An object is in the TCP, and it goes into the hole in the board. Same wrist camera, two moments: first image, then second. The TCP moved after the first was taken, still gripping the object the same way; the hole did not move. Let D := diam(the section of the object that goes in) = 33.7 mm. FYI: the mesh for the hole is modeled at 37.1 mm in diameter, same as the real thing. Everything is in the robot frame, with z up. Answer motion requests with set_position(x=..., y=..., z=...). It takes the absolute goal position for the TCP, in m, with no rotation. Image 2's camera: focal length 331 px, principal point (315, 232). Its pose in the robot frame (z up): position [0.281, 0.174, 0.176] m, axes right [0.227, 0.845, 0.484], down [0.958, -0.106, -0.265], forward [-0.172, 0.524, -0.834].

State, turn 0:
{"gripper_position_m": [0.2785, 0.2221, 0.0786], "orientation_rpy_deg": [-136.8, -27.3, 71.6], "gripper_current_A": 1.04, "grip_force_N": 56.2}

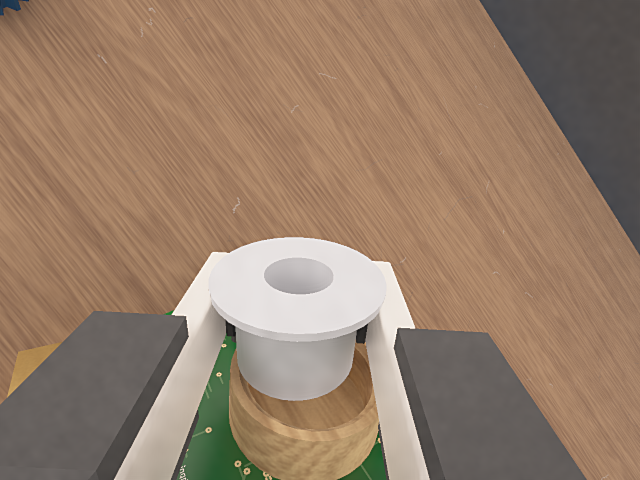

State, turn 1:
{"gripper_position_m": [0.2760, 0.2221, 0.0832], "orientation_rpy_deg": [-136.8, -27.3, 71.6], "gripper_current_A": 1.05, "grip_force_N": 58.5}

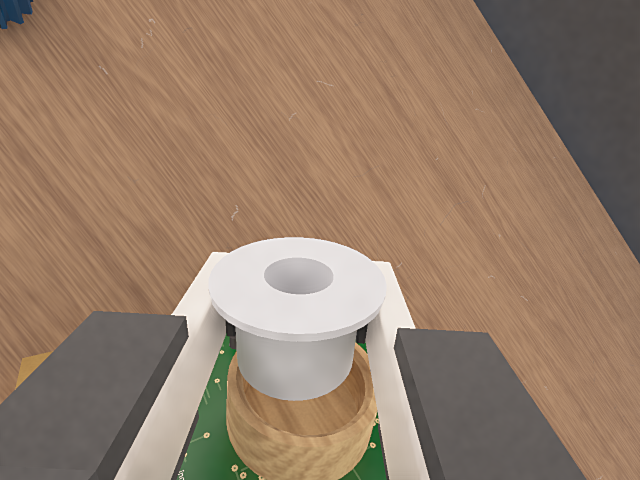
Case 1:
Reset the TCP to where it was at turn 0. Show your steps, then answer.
Now at [0.2760, 0.2221, 0.0832]
Move by [0.0025, 0.0000, -0.0046]
x: 0.2760 + 0.0025 = 0.2785
y: 0.2221 + 0.0000 = 0.2221
z: 0.0832 - 0.0046 = 0.0786
Final answer: set_position(x=0.2785, y=0.2221, z=0.0786)

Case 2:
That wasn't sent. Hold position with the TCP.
set_position(x=0.2760, y=0.2221, z=0.0832)
